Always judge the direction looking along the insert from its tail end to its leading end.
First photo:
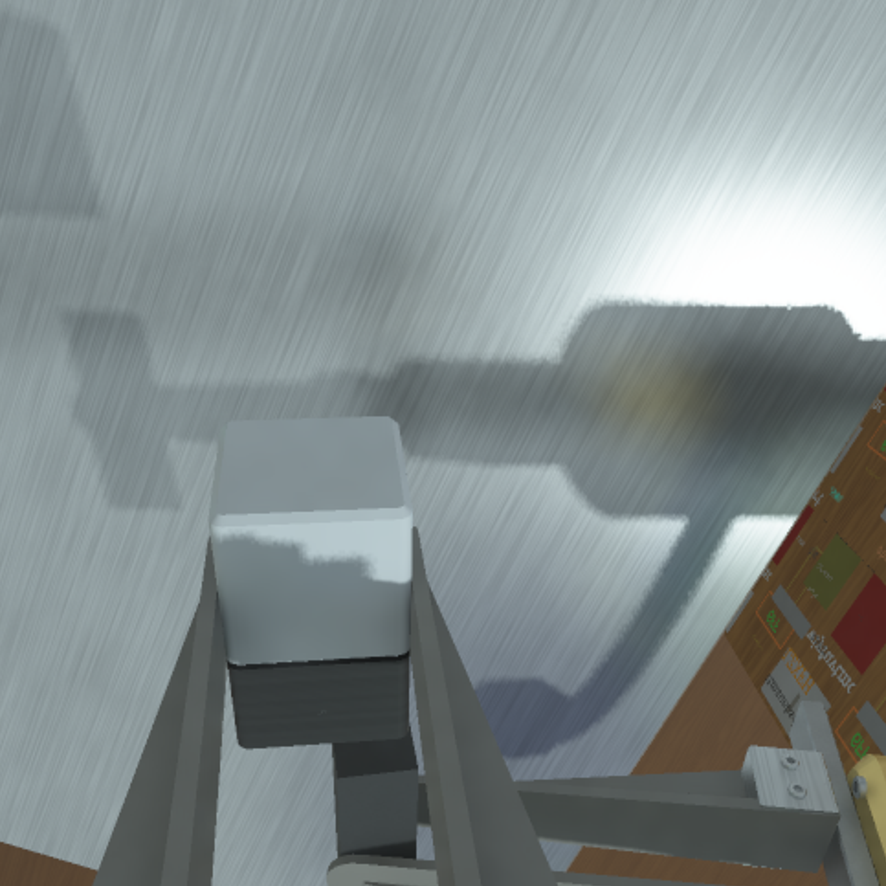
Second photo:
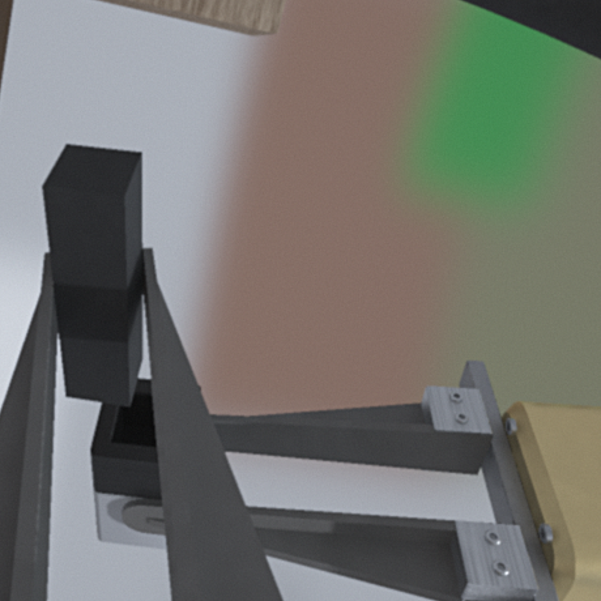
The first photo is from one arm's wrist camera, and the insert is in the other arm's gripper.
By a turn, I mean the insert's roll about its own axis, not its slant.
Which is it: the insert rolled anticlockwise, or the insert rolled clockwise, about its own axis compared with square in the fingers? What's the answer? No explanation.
Clockwise

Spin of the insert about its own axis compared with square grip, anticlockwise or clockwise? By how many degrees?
Clockwise, 15 degrees
